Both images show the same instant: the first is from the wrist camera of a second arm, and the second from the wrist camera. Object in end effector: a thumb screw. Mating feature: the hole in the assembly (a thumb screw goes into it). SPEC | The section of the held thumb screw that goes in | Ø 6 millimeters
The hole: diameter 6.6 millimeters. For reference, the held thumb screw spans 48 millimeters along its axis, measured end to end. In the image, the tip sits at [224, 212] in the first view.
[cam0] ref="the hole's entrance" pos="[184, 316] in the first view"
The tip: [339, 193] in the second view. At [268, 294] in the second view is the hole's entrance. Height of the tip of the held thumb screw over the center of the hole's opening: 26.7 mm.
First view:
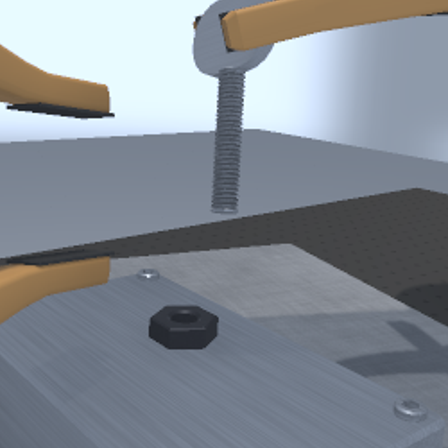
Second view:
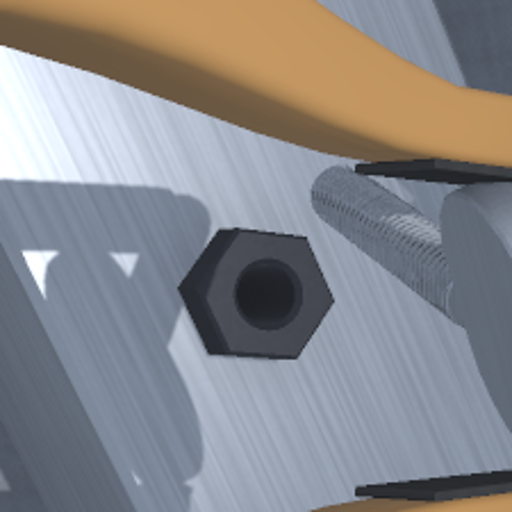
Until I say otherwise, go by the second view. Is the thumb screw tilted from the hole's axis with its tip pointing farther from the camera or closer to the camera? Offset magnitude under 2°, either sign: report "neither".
Farther
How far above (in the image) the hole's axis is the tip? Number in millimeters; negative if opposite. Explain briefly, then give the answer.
Tip at [339, 193], hole at [268, 294]
Gap along the axis ≈ 26.7 mm
Pushed straight in, it lands at [218, 207]
Its miss has a component of 90.4 px up in the image
Scale that way ≈ 9.29 px/mm
Offset = 90.4 / 9.29 = 9.7 mm
Answer: 9.7
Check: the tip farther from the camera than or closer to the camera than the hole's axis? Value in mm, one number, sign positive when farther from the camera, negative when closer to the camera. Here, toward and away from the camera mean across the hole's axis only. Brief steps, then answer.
The second view: tip at [339, 193], hole at [268, 294]
The first view: tip at [224, 212], hole at [184, 316]
Let g be the gap along the axis, d the offset away from the second view's camera, and s the offset downward in the second view
s ≈ -9.7 mm
In the second view it looks 6.7 mm out along the axis: 0.43 g + 0.9 d + 0.05 s = 6.7
In the first view it looks 21.7 mm out along the axis: 0.93 g - 0.12 d + 0.36 s = 21.7
Solving: g = 26.5 mm, d = -4.7 mm
Answer: -4.7
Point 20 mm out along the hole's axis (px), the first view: [188, 231]
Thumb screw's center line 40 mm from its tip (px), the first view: [234, 31]
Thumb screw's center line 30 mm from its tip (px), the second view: [473, 293]
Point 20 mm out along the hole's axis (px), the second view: [359, 291]
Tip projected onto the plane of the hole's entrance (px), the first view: [217, 331]
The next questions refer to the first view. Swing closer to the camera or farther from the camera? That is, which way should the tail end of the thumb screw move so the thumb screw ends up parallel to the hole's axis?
Closer
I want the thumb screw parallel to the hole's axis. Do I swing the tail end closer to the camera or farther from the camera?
Closer
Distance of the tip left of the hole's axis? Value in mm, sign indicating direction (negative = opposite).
-7.6
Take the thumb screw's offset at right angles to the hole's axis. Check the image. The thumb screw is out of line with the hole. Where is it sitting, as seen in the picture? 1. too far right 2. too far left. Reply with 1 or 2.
1
